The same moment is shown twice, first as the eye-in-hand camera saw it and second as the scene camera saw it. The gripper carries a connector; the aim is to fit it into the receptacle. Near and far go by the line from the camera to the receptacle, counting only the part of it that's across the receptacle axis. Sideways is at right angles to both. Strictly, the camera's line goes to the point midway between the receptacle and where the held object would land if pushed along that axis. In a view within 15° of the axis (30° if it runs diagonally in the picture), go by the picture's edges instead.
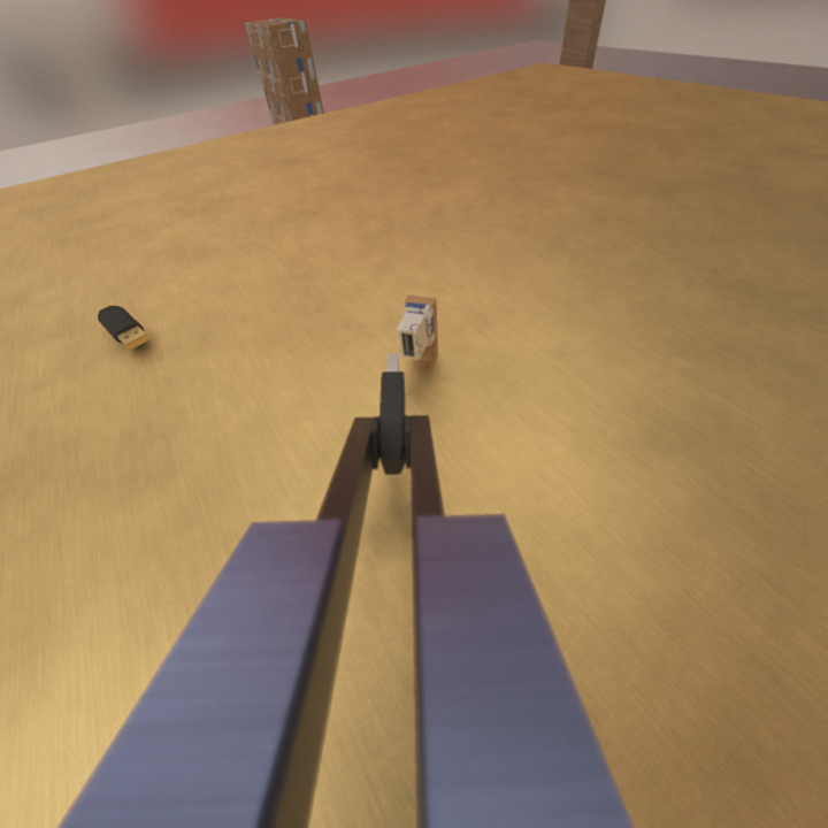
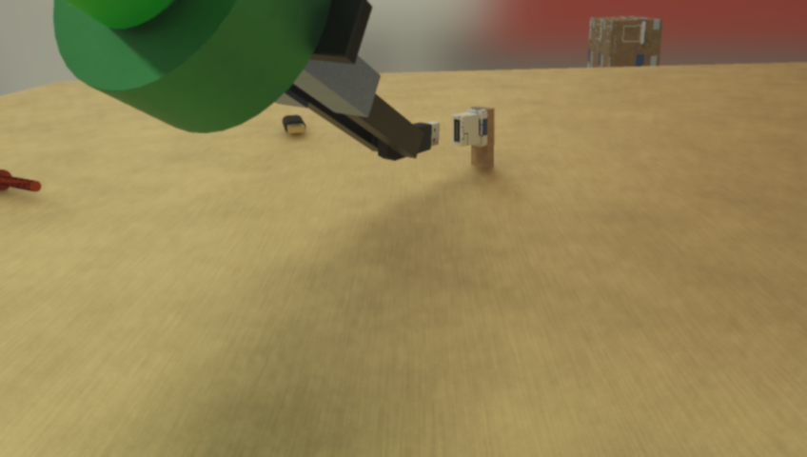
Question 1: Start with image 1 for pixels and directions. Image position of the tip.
(393, 364)
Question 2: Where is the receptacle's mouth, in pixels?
(408, 345)
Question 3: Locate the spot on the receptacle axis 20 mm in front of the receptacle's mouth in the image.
(392, 375)
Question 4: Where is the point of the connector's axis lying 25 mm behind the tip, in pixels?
(393, 407)
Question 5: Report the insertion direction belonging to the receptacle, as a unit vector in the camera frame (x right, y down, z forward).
[0.32, -0.73, 0.61]
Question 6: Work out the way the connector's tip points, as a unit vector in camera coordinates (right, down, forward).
[-0.03, -0.73, 0.69]
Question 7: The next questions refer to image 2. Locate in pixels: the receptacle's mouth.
(457, 130)
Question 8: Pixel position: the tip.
(435, 132)
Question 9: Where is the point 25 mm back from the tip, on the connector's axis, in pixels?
(412, 139)
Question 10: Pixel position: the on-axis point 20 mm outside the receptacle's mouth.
(429, 135)
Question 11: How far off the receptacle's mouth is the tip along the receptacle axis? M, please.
0.0141 m
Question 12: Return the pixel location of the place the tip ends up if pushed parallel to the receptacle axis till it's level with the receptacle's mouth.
(455, 129)
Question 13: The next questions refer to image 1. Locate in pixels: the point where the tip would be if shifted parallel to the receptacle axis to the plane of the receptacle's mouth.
(404, 343)
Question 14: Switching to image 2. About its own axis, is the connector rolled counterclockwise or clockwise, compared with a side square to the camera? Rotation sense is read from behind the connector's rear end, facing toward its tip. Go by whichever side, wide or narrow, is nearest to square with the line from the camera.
clockwise
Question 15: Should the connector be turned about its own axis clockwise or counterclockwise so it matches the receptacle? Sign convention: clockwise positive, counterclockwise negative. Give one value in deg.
-3
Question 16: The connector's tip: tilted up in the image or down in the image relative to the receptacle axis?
up
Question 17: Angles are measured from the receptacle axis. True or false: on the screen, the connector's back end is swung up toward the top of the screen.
False
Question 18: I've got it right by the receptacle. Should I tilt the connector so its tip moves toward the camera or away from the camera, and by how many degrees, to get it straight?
Tip toward the camera, 20°
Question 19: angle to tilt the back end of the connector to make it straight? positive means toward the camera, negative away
-20°
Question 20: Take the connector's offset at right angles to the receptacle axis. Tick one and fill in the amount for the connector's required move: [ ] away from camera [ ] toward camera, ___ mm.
Toward camera, 1.3 mm
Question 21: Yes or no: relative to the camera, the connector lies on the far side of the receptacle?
Yes
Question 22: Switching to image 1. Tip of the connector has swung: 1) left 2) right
1
